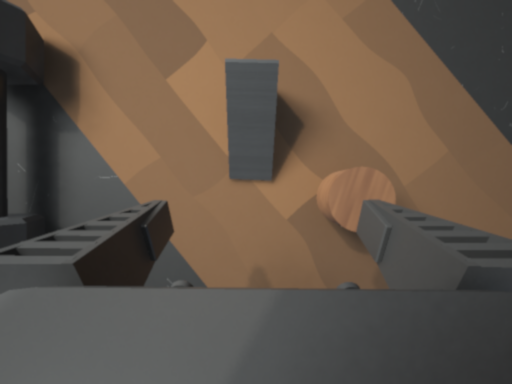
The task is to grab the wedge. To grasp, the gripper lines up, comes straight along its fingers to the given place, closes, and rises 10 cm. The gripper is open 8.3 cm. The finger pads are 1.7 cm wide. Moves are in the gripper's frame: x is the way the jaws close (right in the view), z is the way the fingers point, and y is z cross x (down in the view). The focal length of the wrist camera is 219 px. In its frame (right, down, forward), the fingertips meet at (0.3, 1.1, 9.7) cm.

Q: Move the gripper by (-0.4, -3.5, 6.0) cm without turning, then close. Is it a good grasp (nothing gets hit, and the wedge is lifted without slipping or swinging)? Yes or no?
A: No

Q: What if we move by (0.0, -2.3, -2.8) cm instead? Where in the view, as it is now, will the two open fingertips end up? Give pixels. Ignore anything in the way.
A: (119, 199) and (414, 198)

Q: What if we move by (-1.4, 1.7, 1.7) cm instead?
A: (164, 225) and (315, 225)

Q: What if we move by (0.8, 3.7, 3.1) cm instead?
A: (211, 239) and (341, 239)

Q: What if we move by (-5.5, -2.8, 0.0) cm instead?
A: (23, 155) and (228, 153)

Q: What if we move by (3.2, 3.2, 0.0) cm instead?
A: (245, 270) and (413, 271)

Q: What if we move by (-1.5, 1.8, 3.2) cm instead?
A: (172, 213) and (307, 213)

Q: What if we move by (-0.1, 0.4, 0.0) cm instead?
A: (170, 223) and (354, 223)

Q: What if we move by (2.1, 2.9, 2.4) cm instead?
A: (229, 235) and (369, 235)
